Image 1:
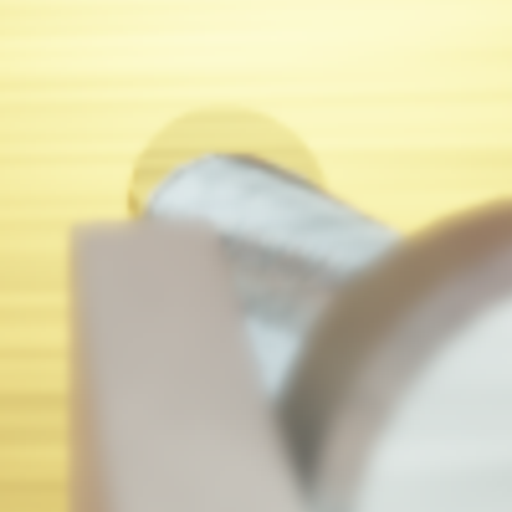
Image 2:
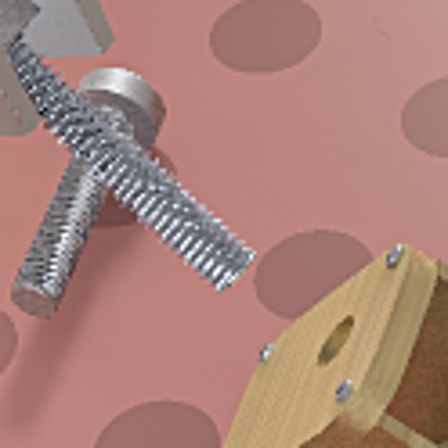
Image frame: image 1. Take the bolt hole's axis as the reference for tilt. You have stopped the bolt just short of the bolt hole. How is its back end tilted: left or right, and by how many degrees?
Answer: Right, 12°
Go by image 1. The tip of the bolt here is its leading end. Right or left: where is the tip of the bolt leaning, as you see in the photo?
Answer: left
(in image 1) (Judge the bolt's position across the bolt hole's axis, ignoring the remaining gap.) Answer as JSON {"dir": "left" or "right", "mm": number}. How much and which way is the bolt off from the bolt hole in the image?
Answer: {"dir": "right", "mm": 0.6}
